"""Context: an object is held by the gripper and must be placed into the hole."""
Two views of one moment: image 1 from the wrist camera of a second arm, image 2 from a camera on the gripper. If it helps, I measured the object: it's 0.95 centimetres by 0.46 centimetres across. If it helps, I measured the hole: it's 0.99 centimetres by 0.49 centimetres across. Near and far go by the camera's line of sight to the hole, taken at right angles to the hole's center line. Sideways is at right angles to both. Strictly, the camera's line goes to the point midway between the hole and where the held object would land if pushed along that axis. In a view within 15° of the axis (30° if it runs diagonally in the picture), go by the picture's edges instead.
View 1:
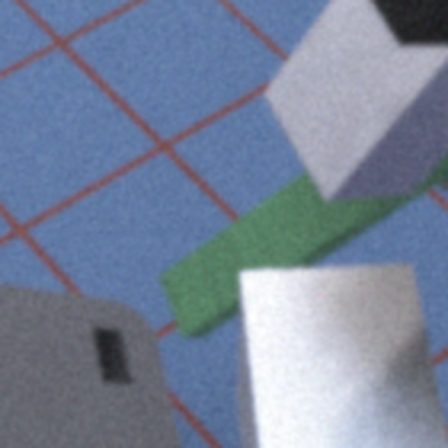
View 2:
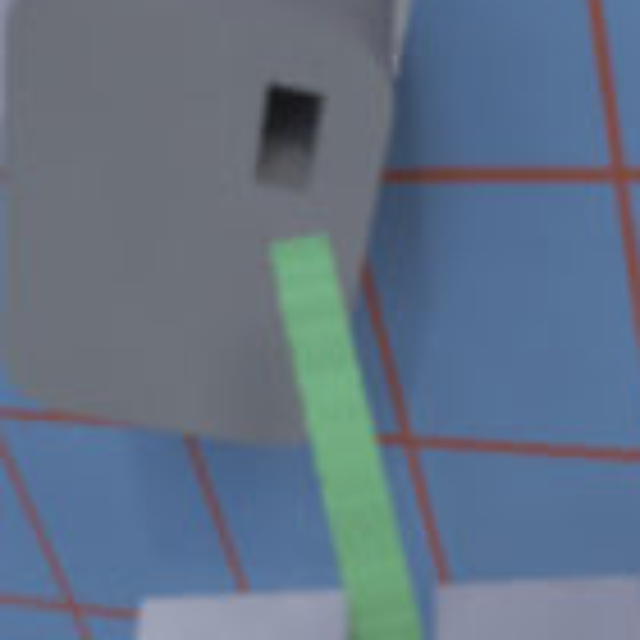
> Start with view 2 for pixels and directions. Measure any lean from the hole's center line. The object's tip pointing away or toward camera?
toward

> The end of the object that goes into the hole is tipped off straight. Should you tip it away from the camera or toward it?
away

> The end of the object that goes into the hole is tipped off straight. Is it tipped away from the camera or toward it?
toward

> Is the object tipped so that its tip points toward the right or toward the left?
Its tip points toward the left.

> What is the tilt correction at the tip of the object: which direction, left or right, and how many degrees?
Right, 12°

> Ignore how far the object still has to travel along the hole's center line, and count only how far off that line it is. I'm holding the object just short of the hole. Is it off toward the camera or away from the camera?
It's off away from the camera.

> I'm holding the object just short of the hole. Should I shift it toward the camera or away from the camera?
I should shift it toward the camera.

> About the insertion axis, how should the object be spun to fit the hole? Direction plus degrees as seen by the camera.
CW 16°

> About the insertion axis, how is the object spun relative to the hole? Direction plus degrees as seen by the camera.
CCW 16°

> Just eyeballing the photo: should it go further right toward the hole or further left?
It should go further left.
